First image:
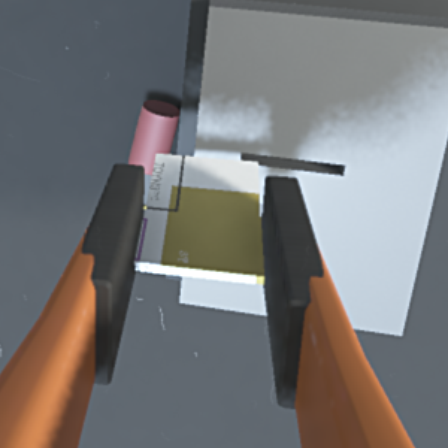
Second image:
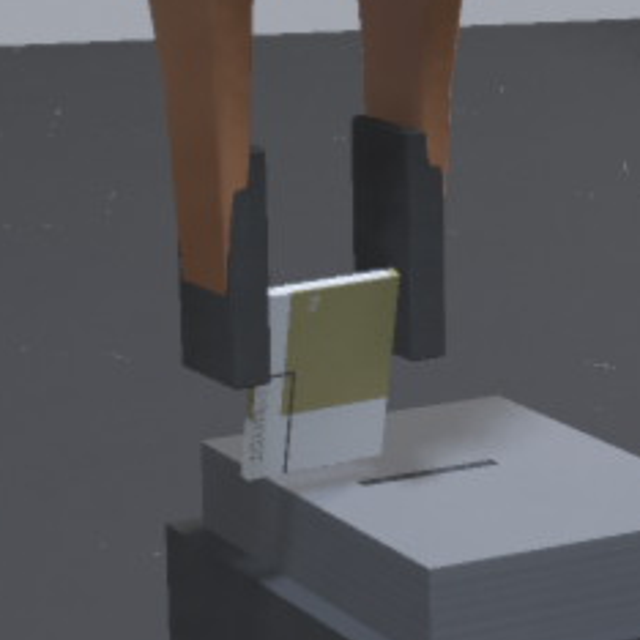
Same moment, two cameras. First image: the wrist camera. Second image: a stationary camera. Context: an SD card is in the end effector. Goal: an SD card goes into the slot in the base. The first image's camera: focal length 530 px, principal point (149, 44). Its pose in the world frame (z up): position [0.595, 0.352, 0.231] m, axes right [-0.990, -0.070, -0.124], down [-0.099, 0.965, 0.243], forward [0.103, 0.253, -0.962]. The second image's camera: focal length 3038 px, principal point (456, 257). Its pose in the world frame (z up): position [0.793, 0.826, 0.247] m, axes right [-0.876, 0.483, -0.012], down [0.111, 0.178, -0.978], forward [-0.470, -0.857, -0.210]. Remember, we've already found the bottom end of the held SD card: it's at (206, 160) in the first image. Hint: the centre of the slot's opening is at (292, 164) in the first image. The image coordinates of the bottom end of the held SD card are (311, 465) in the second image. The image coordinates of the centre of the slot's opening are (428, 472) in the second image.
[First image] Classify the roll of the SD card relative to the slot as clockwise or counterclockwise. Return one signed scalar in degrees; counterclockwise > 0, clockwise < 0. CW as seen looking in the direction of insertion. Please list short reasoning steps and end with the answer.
Across its leading end, its midline runs from (156, 156) to (257, 165)
Matched to the slot, that would run from (156, 154) to (257, 167)
So it's rolled about 3° counterclockwise
Answer: 3
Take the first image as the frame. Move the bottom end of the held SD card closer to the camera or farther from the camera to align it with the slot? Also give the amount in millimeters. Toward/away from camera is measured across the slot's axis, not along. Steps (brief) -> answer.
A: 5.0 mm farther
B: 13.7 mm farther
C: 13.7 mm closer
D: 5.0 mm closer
The first image: leading end at (206, 160), slot at (292, 164)
The second image: leading end at (311, 465), slot at (428, 472)
Let g be the gap along the axis, d the offset away from the first image's camera, and s the offset to the right in the first image
s ≈ -20.1 mm
In the first image it looks -5.3 mm out along the axis: 0.46 g + 0.88 d + 0.14 s = -5.3
In the second image it looks 1.4 mm out along the axis: 0.96 g - 0.21 d + 0.18 s = 1.4
Solving: g = 4.1 mm, d = -5.0 mm
Answer: A
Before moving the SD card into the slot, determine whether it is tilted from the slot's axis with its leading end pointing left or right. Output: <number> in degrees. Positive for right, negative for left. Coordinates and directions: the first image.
3
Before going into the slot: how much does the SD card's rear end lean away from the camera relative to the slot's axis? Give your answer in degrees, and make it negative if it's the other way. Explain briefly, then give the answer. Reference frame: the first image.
If it were straight, the SD card would be seen about 26° from end-on
It's seen about 40° from end-on
Its rear end leans 40 - 26 = 14° farther from the camera, so its leading end points closer to the camera
Answer: 14
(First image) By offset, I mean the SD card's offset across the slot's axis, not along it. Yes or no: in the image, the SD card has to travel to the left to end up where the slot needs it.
No
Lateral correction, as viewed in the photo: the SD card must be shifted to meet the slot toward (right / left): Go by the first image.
Right
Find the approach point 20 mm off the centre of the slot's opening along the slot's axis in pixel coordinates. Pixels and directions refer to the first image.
(305, 209)
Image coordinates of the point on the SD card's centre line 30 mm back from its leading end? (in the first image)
(198, 265)
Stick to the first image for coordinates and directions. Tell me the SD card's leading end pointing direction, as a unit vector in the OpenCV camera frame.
[0.14, -0.47, 0.87]
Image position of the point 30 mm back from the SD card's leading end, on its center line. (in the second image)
(327, 293)
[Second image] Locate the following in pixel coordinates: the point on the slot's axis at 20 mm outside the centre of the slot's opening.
(426, 352)
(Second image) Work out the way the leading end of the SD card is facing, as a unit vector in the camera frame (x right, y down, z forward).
[-0.10, 0.91, 0.41]
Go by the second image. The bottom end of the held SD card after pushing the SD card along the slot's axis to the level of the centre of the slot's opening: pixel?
(312, 491)
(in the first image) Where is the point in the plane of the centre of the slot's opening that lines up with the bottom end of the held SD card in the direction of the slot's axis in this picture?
(206, 152)
